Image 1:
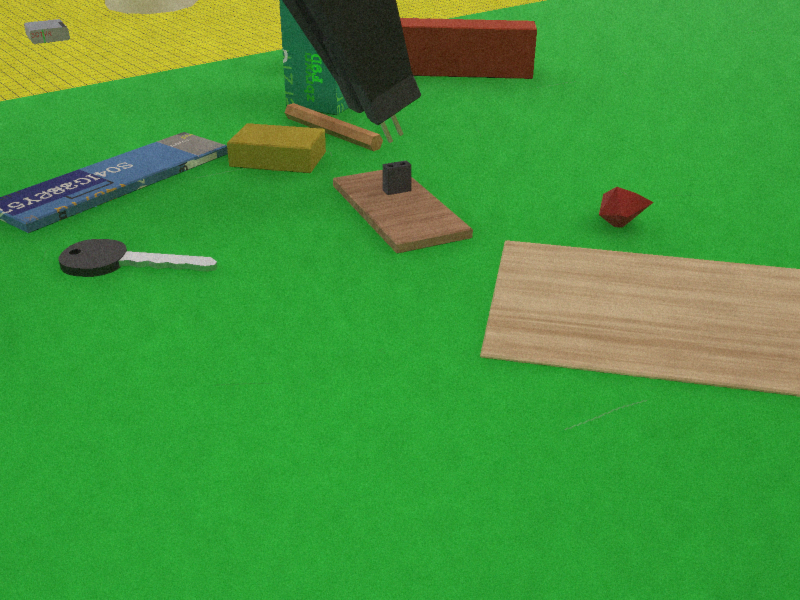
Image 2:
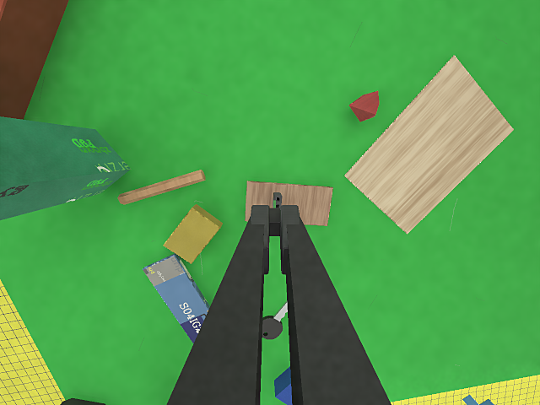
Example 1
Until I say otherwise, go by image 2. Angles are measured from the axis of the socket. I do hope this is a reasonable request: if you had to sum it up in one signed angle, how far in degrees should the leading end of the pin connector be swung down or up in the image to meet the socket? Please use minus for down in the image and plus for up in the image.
-23°
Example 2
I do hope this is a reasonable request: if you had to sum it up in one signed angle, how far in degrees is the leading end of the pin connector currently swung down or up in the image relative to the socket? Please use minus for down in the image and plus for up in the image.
+23°
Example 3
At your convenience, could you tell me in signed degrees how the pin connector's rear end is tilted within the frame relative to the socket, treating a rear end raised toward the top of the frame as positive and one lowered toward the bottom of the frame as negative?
-23°
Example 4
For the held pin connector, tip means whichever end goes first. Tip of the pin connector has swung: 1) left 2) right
2
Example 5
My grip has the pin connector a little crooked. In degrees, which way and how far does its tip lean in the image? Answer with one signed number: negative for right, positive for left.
-3°
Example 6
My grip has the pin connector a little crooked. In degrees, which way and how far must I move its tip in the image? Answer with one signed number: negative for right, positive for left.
3°
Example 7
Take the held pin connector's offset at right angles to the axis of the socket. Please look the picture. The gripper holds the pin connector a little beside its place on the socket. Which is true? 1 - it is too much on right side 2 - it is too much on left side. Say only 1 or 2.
2
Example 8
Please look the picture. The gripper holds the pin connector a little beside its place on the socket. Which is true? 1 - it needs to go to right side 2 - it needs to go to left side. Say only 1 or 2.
1
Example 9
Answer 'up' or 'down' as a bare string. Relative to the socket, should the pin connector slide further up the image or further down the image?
down
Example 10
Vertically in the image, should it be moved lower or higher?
Lower
